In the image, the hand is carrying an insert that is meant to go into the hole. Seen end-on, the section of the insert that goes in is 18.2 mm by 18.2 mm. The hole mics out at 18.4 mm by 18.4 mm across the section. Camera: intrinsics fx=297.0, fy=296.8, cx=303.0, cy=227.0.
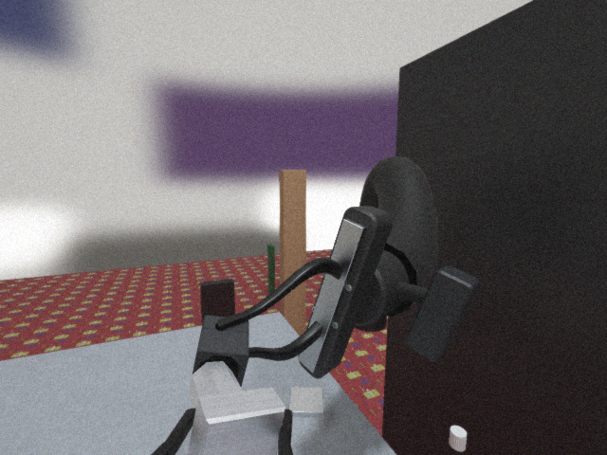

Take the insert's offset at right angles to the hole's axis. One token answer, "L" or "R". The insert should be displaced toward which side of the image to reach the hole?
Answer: R

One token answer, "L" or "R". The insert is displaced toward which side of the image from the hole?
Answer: L

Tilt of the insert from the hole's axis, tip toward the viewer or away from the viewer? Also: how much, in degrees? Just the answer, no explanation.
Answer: 17 degrees away

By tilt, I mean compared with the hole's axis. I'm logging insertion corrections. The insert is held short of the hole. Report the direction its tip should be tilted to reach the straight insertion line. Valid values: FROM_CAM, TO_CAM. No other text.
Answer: TO_CAM

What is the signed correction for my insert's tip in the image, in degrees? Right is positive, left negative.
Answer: 17°

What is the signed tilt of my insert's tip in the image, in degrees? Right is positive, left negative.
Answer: -17°
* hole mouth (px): [219, 372]
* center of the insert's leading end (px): [211, 381]
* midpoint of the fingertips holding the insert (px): [240, 412]
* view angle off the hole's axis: 46 degrees
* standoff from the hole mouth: 5.0 mm
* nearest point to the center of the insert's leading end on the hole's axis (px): [218, 381]
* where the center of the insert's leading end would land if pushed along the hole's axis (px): [212, 372]
